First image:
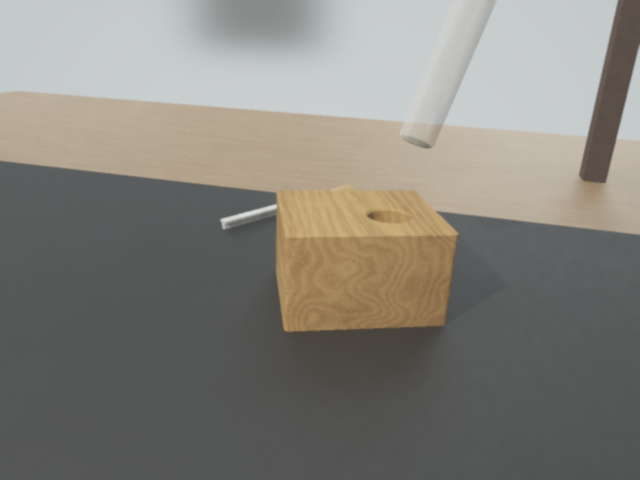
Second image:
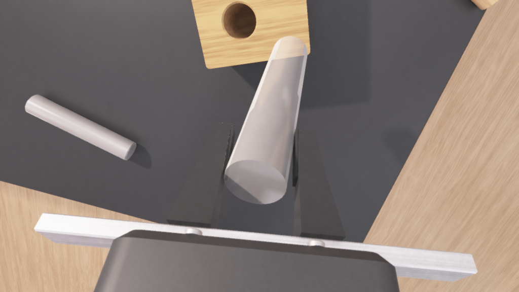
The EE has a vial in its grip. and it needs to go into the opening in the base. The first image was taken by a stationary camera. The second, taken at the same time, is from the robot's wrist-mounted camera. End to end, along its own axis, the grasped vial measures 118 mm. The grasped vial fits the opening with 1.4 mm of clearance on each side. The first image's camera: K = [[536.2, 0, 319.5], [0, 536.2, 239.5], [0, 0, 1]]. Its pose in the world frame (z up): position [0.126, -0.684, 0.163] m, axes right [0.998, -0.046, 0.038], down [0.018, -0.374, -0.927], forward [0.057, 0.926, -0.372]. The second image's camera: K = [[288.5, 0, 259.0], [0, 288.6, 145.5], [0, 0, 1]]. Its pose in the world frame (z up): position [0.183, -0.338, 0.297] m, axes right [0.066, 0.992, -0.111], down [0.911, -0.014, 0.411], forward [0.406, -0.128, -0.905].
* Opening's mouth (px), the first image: [389, 215]
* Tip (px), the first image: [416, 141]
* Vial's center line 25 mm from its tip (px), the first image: [431, 104]
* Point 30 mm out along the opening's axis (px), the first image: [393, 166]
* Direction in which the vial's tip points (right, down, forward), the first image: [-0.31, 0.85, 0.43]
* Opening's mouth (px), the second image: [239, 21]
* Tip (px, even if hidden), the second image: [290, 52]
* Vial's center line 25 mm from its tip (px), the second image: [285, 69]
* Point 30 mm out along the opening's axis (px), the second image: [231, 22]
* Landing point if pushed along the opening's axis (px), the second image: [290, 47]
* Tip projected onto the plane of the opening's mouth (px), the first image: [410, 196]

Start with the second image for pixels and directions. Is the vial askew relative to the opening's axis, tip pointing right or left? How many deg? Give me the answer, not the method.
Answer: 5° right

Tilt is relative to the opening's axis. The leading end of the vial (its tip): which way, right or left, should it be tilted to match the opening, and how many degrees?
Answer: Left, 5°

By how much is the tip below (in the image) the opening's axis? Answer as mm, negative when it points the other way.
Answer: 18.3

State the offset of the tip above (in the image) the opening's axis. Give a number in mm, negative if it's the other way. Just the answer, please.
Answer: -18.3

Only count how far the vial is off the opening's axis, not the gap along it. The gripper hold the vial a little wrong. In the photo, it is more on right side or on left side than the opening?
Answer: Right side

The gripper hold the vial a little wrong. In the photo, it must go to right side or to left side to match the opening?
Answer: Left side

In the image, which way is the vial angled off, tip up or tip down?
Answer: Tip up

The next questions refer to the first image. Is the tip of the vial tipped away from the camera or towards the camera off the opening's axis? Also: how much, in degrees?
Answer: 2° away

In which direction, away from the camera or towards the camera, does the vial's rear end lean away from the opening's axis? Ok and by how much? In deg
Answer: 2° towards
